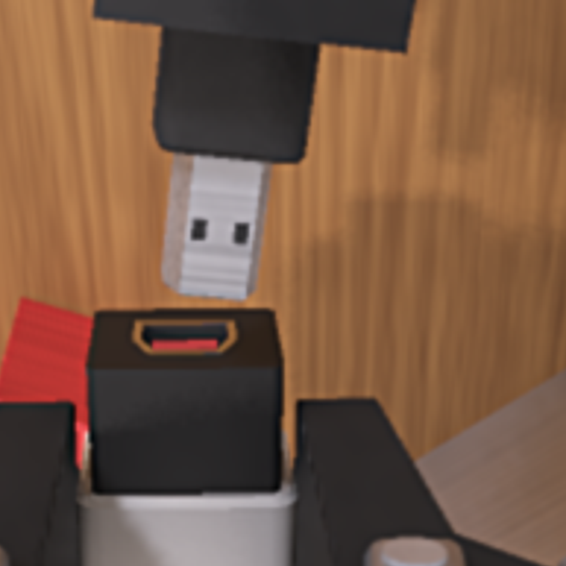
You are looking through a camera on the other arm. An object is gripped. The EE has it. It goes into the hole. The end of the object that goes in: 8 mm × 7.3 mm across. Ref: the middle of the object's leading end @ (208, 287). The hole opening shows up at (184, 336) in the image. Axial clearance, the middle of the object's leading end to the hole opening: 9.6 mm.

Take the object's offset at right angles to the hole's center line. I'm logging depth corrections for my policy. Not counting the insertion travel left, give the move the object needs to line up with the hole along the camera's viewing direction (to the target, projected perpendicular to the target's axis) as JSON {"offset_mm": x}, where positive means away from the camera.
{"offset_mm": 14.7}

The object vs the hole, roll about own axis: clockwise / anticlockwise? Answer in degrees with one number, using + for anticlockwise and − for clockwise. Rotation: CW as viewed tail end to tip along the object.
+3

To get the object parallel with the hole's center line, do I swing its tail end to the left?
yes

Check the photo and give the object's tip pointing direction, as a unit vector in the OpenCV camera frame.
[-0.11, 0.91, 0.39]

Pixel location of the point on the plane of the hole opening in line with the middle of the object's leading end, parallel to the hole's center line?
(209, 391)

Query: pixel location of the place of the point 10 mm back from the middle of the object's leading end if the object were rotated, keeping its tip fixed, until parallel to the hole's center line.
(208, 171)

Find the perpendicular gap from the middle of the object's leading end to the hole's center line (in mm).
14.8

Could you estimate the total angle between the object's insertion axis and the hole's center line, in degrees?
7
